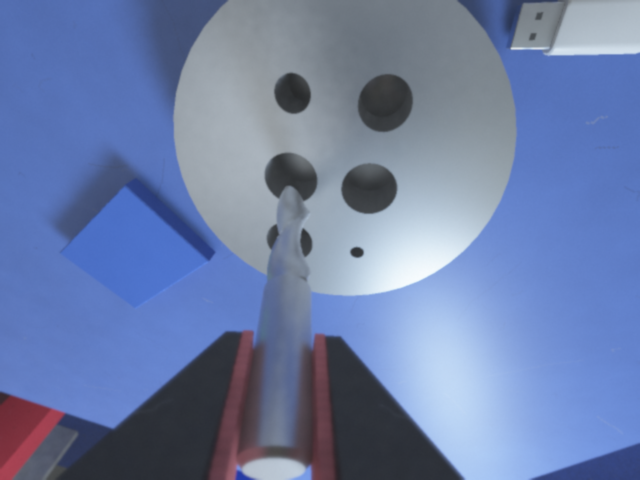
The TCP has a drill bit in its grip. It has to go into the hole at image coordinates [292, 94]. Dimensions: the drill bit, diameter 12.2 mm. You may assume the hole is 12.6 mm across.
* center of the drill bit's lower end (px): (294, 198)
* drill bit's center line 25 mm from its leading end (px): (291, 237)
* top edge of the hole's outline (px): (291, 72)
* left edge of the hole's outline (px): (274, 93)
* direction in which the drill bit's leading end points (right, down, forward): [-0.03, -0.60, 0.80]
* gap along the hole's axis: 6.2 mm
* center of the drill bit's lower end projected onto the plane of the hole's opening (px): (297, 191)
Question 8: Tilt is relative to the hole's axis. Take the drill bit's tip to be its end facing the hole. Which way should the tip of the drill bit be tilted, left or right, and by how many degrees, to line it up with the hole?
Right, 10 degrees
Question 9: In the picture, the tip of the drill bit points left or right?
left
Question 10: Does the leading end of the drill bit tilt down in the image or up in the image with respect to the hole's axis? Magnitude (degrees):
1 degree up
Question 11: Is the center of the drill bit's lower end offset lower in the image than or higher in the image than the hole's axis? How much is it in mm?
35.8 mm lower
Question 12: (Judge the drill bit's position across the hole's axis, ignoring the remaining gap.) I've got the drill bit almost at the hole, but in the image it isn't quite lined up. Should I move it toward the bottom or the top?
top
